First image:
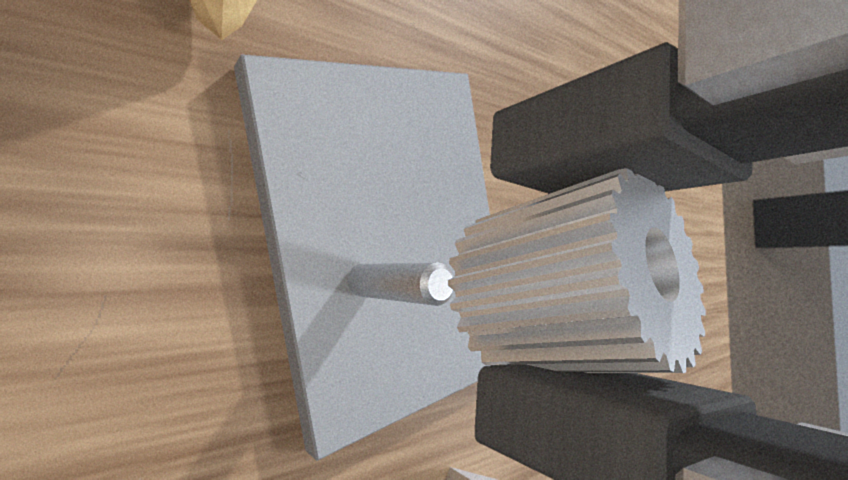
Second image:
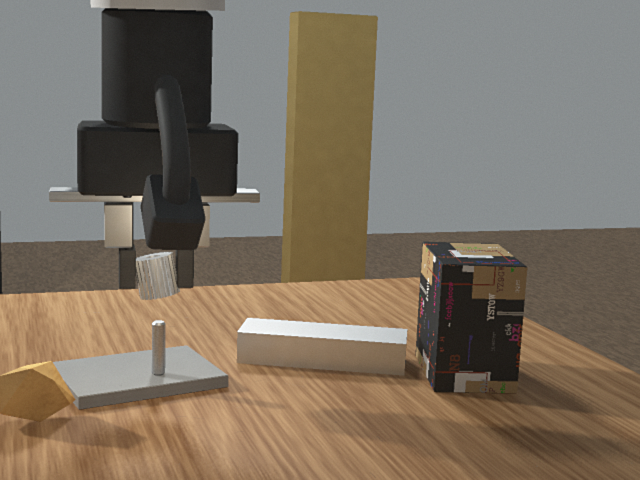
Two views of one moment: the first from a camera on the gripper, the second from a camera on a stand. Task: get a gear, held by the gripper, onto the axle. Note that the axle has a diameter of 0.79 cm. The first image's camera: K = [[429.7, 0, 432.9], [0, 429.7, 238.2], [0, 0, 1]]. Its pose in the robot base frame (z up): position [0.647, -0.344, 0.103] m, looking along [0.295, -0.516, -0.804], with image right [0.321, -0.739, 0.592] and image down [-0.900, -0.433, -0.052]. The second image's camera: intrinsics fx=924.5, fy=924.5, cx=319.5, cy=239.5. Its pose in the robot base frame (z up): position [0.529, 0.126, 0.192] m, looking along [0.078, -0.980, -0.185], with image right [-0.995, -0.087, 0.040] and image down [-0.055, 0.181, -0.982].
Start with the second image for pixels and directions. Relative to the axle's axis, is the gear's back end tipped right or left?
Left
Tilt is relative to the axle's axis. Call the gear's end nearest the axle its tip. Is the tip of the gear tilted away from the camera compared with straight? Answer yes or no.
no
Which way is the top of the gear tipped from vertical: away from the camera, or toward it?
away
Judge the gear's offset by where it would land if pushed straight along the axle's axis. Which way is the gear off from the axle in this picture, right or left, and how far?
Right, 1 mm
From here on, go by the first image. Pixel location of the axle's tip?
[441, 284]
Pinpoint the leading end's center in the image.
[504, 291]
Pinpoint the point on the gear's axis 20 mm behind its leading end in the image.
[636, 268]
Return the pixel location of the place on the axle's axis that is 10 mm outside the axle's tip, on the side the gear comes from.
[478, 286]
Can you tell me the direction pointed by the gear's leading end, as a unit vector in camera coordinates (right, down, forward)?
[-0.65, 0.22, 0.72]
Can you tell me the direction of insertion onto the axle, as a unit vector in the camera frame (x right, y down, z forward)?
[-0.59, 0.05, 0.80]
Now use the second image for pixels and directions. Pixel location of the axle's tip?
[158, 321]
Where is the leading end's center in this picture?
[160, 294]
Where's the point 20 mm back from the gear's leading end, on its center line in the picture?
[153, 261]
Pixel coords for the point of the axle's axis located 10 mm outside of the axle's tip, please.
[158, 305]
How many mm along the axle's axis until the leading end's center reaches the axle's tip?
16 mm
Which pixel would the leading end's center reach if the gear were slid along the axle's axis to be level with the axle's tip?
[159, 321]
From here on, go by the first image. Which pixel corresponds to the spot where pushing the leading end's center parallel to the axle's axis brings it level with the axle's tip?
[438, 287]
